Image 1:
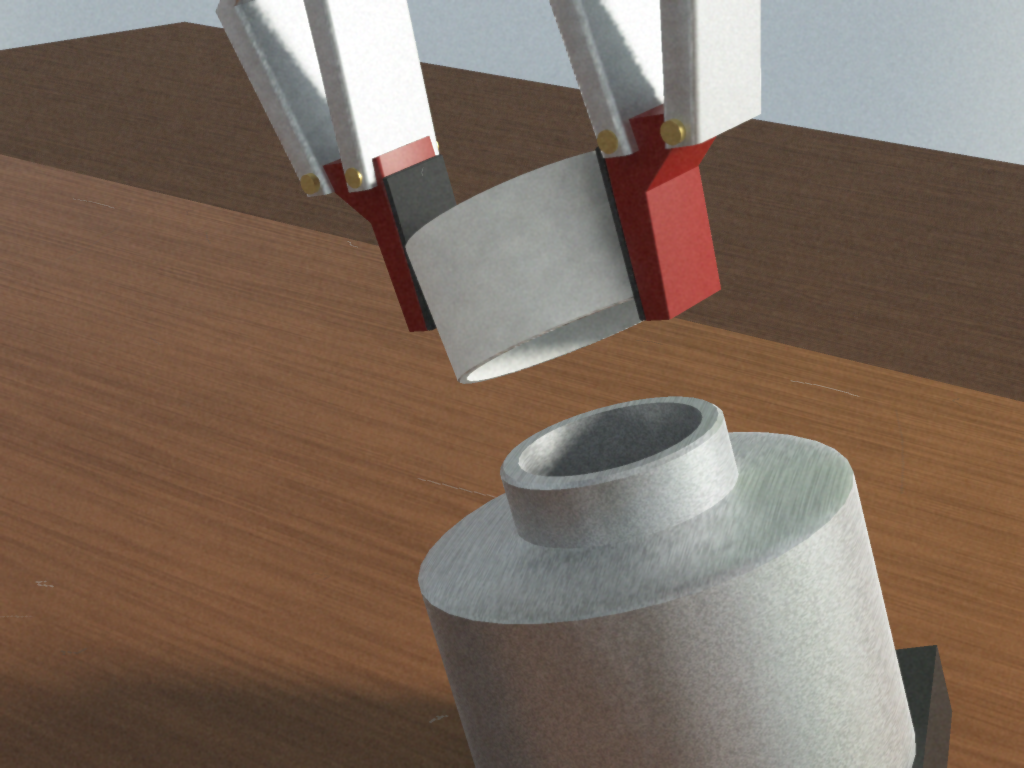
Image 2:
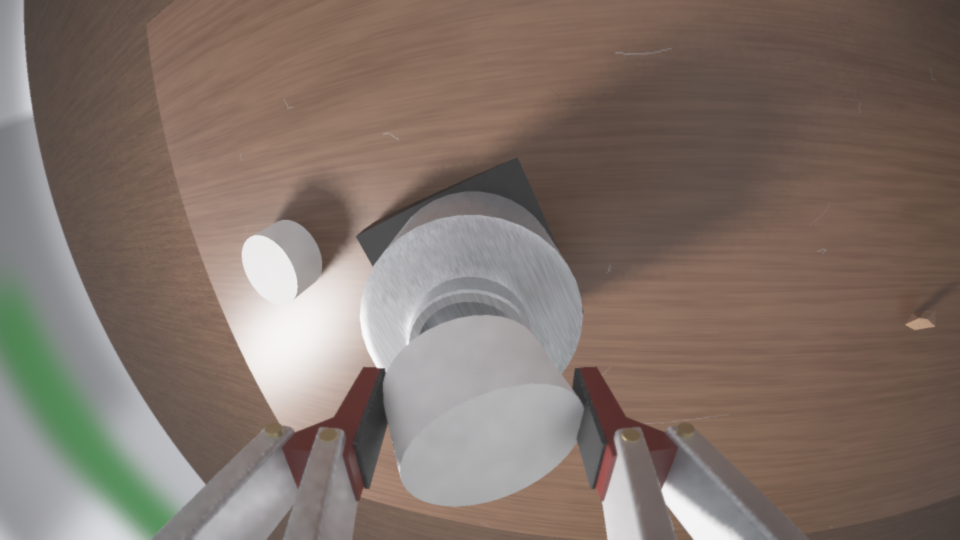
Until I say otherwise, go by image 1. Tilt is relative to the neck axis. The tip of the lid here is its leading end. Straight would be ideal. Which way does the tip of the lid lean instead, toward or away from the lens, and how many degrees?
Toward the lens, 20°
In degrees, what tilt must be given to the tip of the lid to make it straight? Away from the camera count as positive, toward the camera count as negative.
+20°
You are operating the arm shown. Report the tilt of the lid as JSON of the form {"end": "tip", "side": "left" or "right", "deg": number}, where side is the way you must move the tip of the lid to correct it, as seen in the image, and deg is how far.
{"end": "tip", "side": "left", "deg": 7}
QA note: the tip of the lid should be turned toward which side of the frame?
Left
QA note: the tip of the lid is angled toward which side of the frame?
Right
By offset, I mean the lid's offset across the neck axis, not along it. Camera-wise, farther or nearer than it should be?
Nearer
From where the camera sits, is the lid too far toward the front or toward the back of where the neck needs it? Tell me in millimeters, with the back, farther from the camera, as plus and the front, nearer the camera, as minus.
-1.5 mm
